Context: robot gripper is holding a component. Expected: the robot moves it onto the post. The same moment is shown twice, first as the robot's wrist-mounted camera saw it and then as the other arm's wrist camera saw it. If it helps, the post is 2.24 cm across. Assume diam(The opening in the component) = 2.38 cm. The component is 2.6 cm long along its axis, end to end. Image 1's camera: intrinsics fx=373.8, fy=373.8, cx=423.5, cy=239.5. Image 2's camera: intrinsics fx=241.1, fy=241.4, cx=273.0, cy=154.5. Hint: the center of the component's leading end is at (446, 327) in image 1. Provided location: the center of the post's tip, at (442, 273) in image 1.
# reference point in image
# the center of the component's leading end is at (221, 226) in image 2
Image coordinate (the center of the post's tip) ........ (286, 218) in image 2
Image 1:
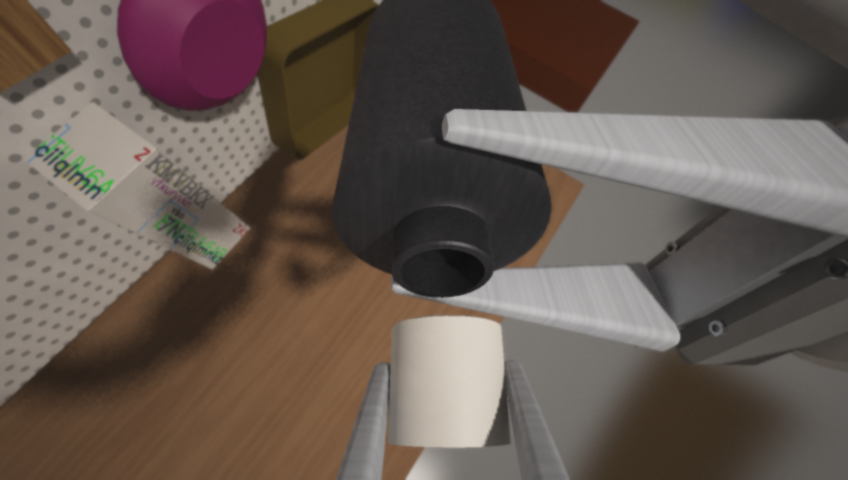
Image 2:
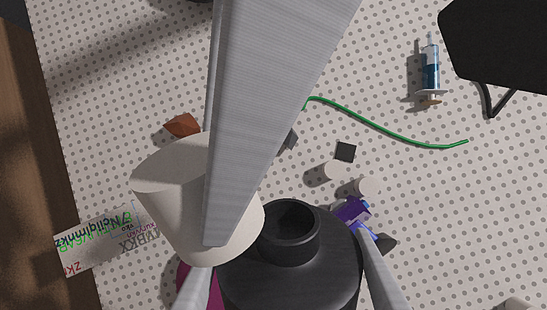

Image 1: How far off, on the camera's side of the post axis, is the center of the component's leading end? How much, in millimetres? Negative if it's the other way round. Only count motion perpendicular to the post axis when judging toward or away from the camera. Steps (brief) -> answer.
Image 1: leading end at (446, 327), post at (442, 273)
Image 2: leading end at (221, 226), post at (286, 218)
Let g be the gap along the axis, d the offset away from image 1's camera, and s the offset to the right in image 1
s ≈ 0.4 mm
In image 1 it looks 13.8 mm out along the axis: 0.85 g + 0.53 d = 13.8
In image 2 it looks -20.0 mm across the axis (right is positive): -0.96 d + 0.29 s = -20.0
Solving: g = 3.2 mm, d = 21.0 mm
Answer: -21.0
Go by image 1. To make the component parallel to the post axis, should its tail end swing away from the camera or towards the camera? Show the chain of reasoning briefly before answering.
If it were straight, the component would be seen about 66° from end-on
It's seen about 78° from end-on
Its tail end leans 78 - 66 = 12° away from the camera, so its leading end points towards the camera
Answer: towards
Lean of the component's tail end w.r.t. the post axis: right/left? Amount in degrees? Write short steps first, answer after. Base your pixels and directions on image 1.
Leading end at (446, 327)
20 mm back along its center line: (448, 413)
If it were straight, that would be at (449, 411)
The difference has a component of 1.0 px left
At about 4.37 px/mm, that's 1.0 / 4.37 = 0.2 mm
Its tail end leans asin(0.2 / 20) = 1° that way, so its leading end points right
Answer: 1 deg left
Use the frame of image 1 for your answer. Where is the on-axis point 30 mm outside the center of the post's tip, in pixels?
(447, 425)
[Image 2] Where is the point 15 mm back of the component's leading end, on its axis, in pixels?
(201, 189)
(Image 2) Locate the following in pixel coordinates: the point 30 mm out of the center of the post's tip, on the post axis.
(284, 134)
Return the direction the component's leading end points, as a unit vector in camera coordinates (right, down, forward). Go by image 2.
[0.26, 0.83, 0.49]
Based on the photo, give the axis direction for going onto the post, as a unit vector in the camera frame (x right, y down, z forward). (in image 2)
[0.05, 0.88, 0.46]
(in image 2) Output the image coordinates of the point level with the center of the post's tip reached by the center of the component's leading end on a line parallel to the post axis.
(223, 234)
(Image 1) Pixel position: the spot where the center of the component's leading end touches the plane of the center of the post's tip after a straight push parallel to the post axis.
(445, 316)
